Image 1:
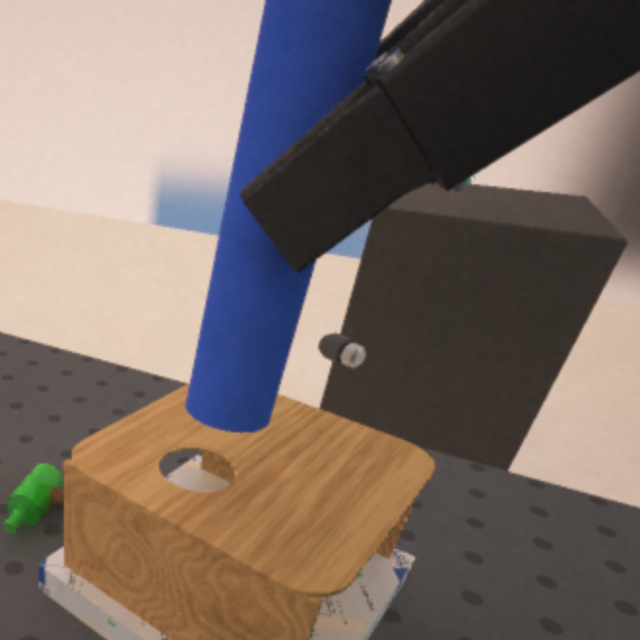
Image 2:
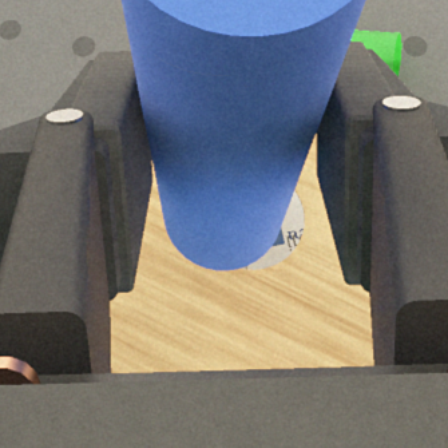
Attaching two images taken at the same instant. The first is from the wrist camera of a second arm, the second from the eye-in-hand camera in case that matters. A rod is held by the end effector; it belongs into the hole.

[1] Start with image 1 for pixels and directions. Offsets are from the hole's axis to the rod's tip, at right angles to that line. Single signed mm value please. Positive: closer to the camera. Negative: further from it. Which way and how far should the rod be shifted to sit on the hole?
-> -7

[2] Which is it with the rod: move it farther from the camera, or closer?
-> Move it farther from the camera, 7 mm.

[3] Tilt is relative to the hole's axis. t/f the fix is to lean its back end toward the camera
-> true

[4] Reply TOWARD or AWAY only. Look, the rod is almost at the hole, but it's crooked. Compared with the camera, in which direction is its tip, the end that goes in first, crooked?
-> TOWARD

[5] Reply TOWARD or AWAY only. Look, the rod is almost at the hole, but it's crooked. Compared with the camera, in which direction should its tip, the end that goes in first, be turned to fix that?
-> AWAY

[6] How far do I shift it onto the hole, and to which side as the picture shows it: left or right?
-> 7 mm to the left

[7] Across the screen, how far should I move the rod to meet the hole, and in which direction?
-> 7 mm to the left

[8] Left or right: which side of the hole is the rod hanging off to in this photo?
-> right

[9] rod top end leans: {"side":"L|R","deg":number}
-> {"side":"R","deg":3}

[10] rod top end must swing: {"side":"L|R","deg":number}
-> {"side":"L","deg":3}
